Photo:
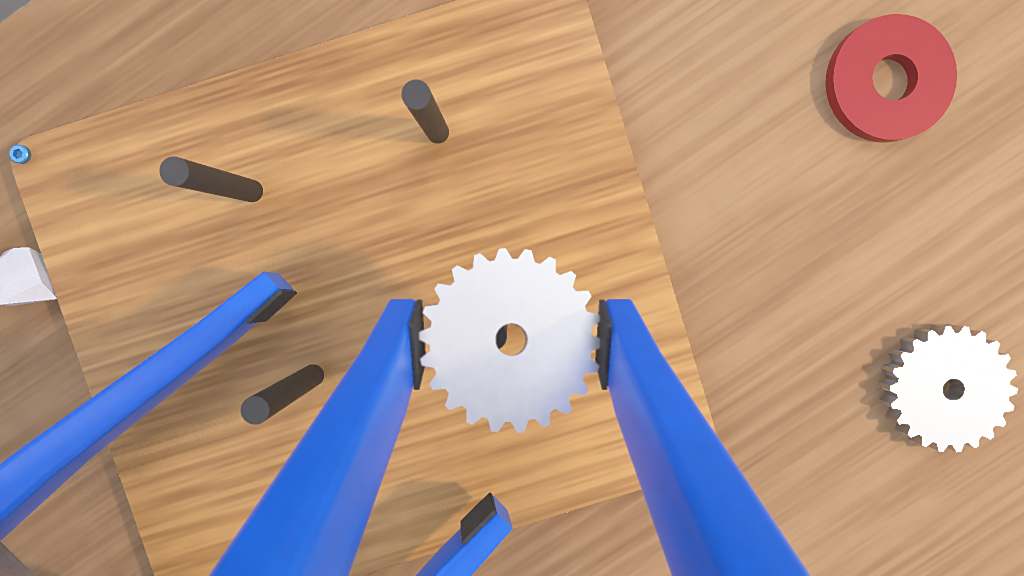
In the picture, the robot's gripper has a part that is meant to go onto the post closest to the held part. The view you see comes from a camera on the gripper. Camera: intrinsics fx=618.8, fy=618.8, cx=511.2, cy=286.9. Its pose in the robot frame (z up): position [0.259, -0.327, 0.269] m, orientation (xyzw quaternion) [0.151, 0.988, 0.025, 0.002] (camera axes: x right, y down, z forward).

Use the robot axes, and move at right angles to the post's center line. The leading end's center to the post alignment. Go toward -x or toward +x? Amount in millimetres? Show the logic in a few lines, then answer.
Move to the right ≈ -4.9 mm, along [-0.95, 0.30, 0.00]
Move toward the bottom of the picture ≈ 0.0 mm, along [0.30, 0.95, 0.00]
x: -4.9 × -0.95 + 0.0 × 0.3 = 4.7 mm
=> +x, 4.7 mm

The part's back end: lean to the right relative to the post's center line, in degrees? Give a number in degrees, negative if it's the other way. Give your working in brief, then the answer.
Leading end at x=509, y=339
10 mm back along its center line: x=512, y=339
If it were straight, that would be at x=509, y=344
The difference has a component of 2.3 px to the right
At about 3.86 px/mm, that's 2.3 / 3.86 = 0.6 mm
Its back end leans asin(0.6 / 10) = 3° that way, so its leading end points to the left
=> +3

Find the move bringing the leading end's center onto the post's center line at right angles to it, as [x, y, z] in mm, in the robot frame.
[4.7, -1.4, 0.0]

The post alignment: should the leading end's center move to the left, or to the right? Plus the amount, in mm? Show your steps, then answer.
Leading end at x=509, y=339, post at x=492, y=336
Gap along the axis ≈ 7.3 mm
Pushed straight on, it lands at x=509, y=336
Its miss has a component of 17.2 px to the right
Scale that way ≈ 3.49 px/mm
Offset = 17.2 / 3.49 = 4.9 mm
=> Left, 4.9 mm

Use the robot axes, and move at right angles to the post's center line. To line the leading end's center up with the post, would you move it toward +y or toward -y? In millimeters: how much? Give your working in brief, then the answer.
Move to the right ≈ -4.9 mm, along [-0.95, 0.30, 0.00]
Move toward the bottom of the picture ≈ 0.0 mm, along [0.30, 0.95, 0.00]
y: -4.9 × 0.3 + 0.0 × 0.95 = -1.5 mm
=> -y, 1.5 mm

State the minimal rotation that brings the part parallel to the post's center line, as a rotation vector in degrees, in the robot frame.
[-7, 6, 0]

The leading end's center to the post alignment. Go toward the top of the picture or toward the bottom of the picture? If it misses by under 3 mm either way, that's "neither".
neither

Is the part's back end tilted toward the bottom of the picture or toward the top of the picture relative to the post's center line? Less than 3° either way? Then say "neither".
Up

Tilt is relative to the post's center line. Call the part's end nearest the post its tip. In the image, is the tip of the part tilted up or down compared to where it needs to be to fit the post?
down

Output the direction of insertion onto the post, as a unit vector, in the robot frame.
[0.00, 0.00, -1.00]
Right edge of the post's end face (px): x=507, y=336
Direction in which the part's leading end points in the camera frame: [-0.06, 0.09, 0.99]
